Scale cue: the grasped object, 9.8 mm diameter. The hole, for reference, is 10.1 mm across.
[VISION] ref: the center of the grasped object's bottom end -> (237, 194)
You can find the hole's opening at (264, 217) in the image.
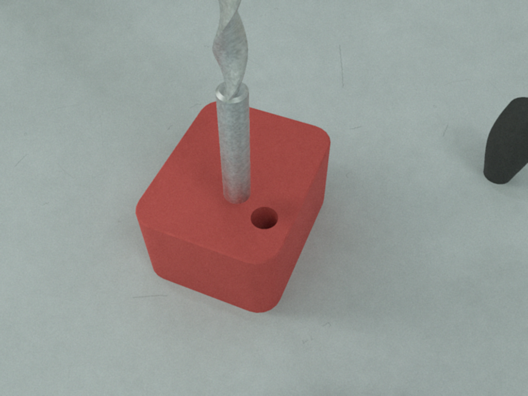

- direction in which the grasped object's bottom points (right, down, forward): [-0.01, 0.60, 0.80]
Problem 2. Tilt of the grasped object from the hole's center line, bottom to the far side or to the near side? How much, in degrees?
0 degrees
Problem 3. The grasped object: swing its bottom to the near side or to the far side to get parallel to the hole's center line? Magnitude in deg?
0 degrees
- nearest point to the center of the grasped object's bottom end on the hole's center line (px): (264, 206)
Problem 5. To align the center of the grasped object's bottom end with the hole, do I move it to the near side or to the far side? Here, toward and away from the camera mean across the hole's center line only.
near side
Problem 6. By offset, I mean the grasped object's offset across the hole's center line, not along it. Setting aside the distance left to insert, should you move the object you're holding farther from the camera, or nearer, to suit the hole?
Nearer
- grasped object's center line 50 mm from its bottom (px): (232, 90)
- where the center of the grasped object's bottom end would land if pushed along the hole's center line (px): (238, 206)
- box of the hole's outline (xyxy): [250, 206, 278, 229]
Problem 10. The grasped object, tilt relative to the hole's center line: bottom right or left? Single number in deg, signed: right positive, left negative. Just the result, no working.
-1
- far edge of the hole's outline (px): (263, 206)
